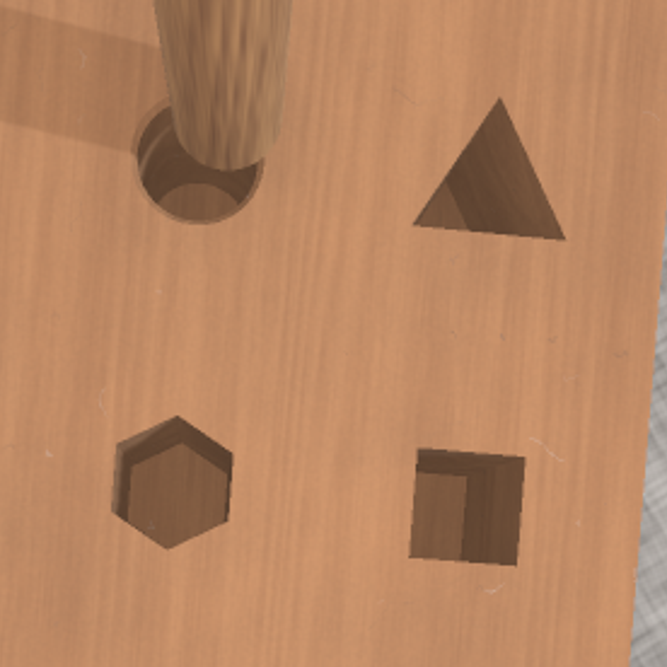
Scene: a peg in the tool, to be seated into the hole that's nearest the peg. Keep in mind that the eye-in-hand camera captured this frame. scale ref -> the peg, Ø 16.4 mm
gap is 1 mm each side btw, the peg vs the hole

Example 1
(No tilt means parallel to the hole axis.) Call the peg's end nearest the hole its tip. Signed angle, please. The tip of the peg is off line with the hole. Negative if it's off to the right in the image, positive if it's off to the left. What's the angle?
-2°

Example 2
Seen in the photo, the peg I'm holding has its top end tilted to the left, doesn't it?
Yes

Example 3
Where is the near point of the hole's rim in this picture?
(195, 218)

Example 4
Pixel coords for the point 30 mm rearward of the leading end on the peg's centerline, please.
(223, 8)

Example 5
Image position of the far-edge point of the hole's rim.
(199, 97)

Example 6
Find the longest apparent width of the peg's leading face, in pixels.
111 px

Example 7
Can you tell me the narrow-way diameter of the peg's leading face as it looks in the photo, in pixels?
109 px

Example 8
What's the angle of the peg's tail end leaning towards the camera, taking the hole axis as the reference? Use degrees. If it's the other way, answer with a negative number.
1

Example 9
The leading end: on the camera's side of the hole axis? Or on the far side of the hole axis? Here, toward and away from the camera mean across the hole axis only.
far side

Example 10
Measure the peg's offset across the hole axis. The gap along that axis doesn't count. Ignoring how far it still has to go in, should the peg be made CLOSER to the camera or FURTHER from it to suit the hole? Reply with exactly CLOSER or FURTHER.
CLOSER

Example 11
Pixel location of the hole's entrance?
(197, 157)

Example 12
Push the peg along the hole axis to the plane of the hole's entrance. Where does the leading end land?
(227, 121)

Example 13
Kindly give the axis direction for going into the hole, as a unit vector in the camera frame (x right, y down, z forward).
[-0.06, -0.01, 1.00]
